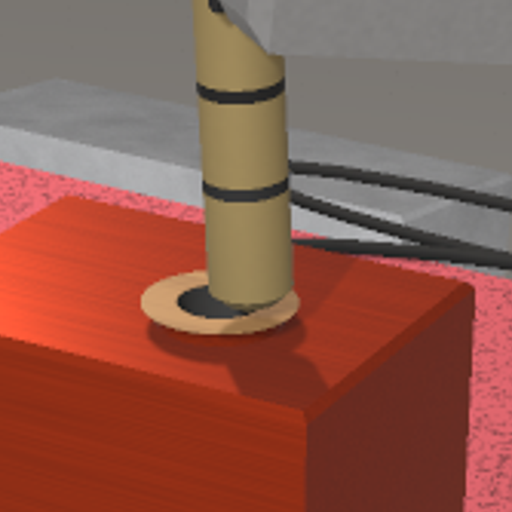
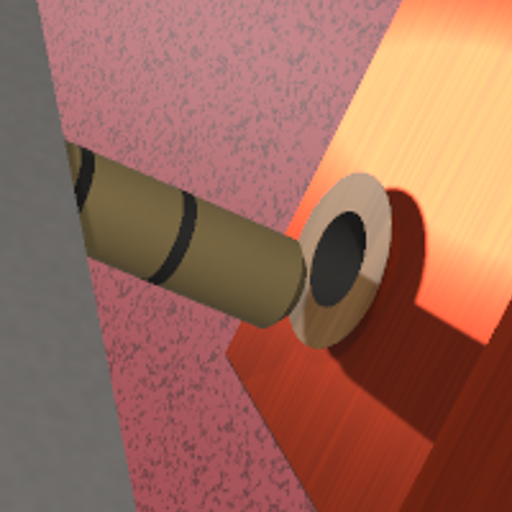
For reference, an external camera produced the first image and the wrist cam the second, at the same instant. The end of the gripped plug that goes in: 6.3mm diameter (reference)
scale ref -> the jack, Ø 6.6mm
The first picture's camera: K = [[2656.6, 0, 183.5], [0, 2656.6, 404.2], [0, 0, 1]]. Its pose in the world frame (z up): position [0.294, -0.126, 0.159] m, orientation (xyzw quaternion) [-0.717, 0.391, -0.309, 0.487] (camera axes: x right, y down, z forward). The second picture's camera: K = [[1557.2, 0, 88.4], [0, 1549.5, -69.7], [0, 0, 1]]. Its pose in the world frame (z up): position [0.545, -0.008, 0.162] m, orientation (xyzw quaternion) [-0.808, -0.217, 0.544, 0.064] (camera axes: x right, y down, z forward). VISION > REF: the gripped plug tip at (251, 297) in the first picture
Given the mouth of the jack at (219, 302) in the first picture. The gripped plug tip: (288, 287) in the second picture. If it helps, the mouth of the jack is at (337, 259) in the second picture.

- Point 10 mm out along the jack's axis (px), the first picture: (220, 178)
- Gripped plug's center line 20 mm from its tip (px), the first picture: (238, 42)
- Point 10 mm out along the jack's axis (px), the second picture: (207, 210)
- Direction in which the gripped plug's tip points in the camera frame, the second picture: [0.88, 0.42, 0.24]
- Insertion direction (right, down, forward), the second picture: [0.88, 0.37, 0.28]
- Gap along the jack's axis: 1.6 mm
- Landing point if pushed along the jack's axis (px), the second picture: (308, 295)
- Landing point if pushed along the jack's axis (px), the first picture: (251, 317)
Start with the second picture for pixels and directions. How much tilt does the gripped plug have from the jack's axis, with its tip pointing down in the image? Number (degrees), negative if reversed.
3
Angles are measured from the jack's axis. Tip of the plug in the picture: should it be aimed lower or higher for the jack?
higher
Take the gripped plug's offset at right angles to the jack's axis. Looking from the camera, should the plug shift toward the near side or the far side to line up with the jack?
Near side
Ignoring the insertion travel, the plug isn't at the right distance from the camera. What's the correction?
Bring it closer to the camera.
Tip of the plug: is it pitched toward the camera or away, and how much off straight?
Toward, 2°
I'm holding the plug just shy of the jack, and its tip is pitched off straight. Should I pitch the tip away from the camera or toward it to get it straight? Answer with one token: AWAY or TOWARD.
AWAY
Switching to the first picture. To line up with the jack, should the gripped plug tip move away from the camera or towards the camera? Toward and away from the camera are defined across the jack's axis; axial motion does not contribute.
Away
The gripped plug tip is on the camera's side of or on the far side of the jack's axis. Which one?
Camera's side
